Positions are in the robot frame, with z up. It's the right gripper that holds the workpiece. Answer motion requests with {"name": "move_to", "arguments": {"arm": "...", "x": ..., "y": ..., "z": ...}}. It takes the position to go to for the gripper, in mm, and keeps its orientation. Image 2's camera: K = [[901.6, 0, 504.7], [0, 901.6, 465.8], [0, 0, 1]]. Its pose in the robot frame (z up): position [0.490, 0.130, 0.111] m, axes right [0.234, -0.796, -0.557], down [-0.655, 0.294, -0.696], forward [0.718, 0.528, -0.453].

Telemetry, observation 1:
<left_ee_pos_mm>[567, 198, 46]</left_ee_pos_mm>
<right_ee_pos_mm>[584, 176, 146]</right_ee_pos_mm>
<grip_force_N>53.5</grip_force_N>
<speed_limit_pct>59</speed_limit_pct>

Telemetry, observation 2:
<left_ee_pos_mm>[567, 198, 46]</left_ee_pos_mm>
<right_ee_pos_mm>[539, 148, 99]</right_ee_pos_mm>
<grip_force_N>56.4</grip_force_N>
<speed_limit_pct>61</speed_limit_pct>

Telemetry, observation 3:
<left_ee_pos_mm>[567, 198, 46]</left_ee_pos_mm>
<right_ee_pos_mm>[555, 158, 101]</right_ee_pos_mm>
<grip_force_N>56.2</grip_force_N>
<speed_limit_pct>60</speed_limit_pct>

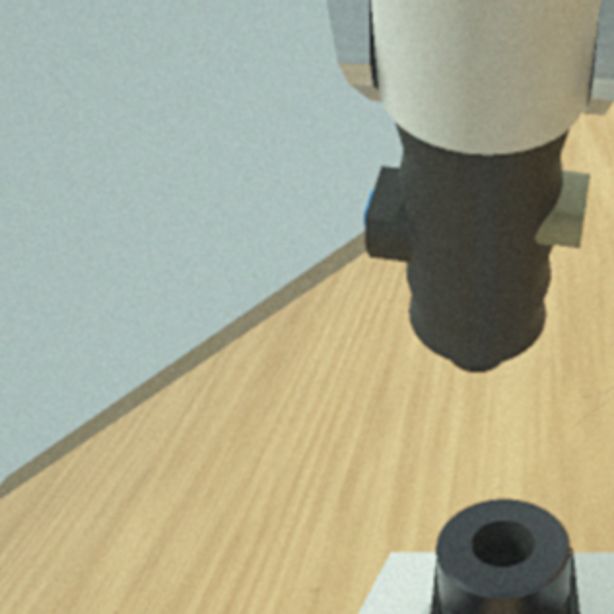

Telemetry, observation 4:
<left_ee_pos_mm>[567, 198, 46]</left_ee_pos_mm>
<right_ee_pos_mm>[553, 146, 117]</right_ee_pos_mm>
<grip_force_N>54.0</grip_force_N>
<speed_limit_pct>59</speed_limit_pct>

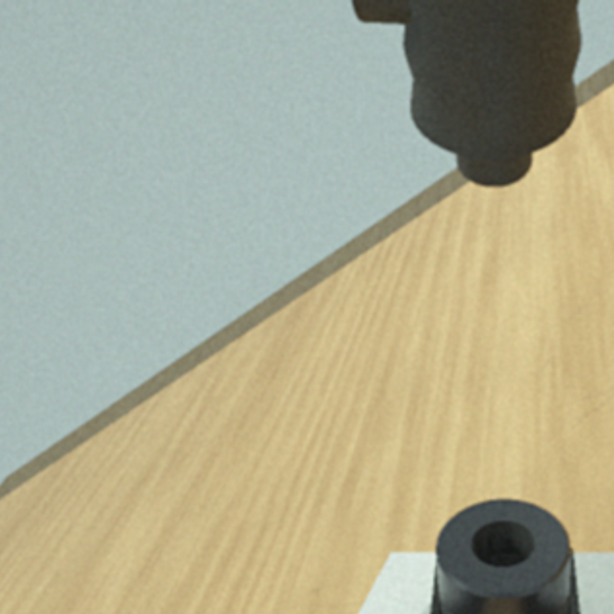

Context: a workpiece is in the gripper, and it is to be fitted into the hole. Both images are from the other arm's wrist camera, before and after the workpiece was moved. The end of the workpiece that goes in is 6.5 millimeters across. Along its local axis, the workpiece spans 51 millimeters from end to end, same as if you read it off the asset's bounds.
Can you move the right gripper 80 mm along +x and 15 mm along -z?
{"name": "move_to", "arguments": {"arm": "right", "x": 633, "y": 146, "z": 102}}

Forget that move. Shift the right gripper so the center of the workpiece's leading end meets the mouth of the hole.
{"name": "move_to", "arguments": {"arm": "right", "x": 550, "y": 170, "z": 80}}
